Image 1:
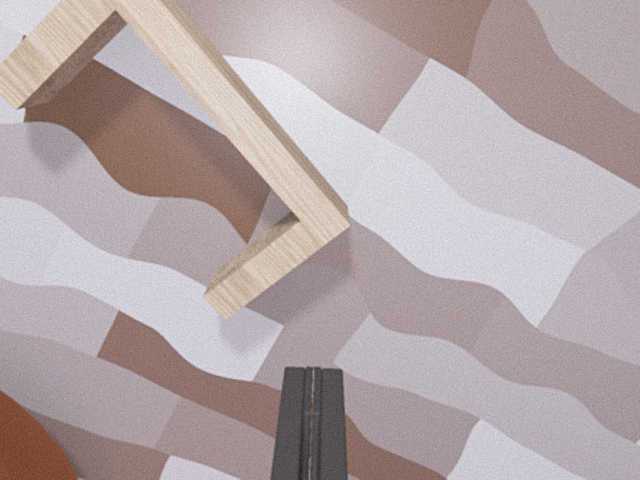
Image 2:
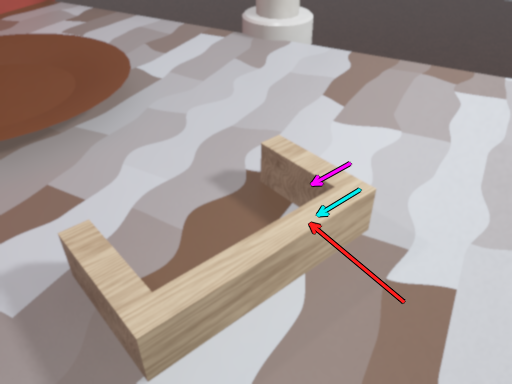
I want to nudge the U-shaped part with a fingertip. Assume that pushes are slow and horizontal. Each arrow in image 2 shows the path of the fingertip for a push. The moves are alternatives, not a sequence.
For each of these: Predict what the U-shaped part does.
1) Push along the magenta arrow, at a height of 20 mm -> It slides along with almost no turn.
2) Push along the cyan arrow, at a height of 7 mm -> It slides along with almost no turn.
